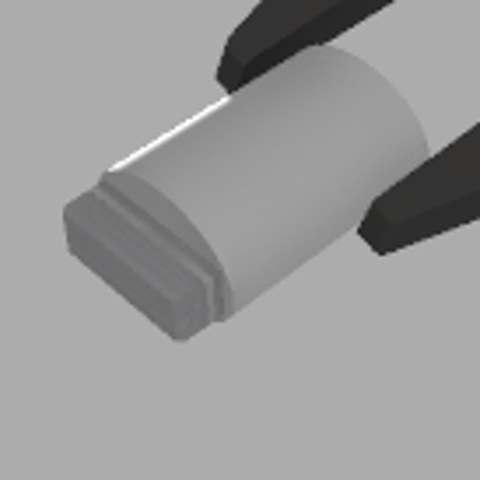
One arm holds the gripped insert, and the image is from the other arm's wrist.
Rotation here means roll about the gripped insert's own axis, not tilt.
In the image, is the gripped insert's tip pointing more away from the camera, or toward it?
toward
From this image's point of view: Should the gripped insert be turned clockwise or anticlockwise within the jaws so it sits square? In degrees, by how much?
clockwise, 20.3 degrees
